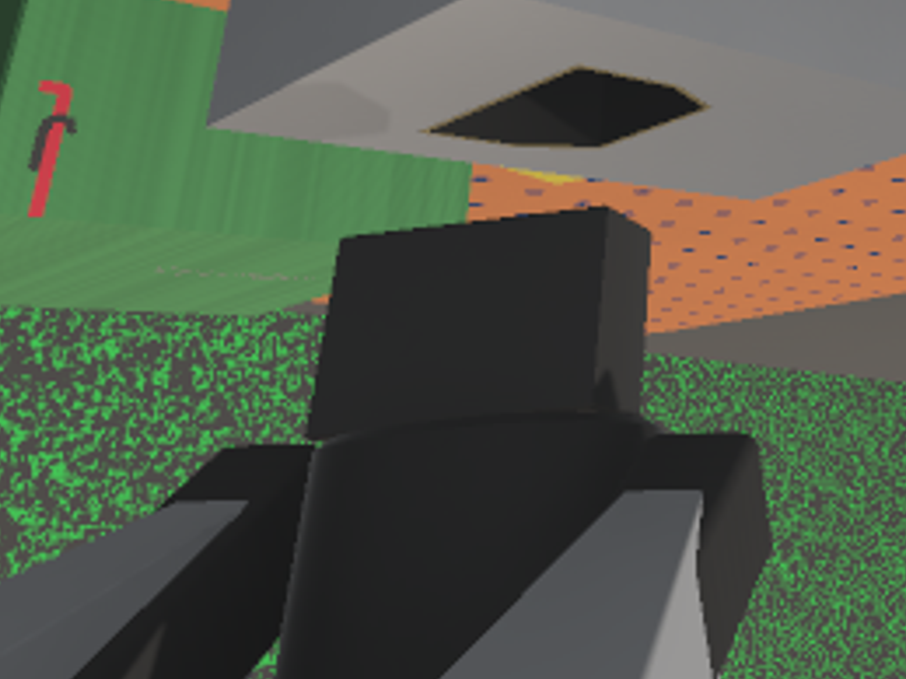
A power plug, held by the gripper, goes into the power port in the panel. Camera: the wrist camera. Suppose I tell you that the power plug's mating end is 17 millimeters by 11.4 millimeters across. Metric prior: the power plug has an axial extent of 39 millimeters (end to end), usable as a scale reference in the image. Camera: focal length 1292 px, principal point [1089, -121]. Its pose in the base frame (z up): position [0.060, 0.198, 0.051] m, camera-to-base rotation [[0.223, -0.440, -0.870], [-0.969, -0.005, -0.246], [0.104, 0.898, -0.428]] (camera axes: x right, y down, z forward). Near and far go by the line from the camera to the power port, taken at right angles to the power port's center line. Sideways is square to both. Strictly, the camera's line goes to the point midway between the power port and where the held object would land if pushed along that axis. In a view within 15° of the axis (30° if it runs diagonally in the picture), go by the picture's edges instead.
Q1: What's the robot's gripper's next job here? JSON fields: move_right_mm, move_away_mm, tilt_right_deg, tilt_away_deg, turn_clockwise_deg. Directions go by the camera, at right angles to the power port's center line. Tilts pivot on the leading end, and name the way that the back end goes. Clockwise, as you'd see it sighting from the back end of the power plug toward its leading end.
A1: {"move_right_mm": 3.2, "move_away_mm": 2.2, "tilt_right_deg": 2, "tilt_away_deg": 2, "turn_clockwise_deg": -31}
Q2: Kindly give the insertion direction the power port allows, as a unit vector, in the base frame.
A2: [0.00, 0.00, -1.00]
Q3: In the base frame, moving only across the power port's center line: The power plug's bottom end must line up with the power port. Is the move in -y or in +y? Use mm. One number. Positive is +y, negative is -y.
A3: -2.9
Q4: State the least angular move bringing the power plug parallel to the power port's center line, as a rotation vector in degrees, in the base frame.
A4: [1, -3, 0]
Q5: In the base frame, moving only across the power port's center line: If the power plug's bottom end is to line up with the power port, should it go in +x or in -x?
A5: -x
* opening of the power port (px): [579, 114]
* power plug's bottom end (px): [518, 240]
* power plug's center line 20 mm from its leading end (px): [479, 586]
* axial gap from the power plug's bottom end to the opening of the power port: 9.1 mm
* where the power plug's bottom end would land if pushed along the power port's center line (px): [529, 105]
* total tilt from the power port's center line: 2.9°
